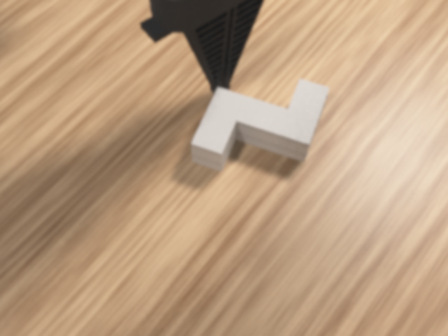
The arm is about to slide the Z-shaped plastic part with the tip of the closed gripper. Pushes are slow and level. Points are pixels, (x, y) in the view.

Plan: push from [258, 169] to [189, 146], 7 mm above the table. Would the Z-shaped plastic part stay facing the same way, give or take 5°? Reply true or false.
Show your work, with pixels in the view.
In the view, it goes mostly left.
The center of mass is at [261, 124]. Projected to the push's height, it's at [260, 129].
The push's line passes below the center of mass.
Pushing left, below the center of mass, turns it clockwise.
Answer: false
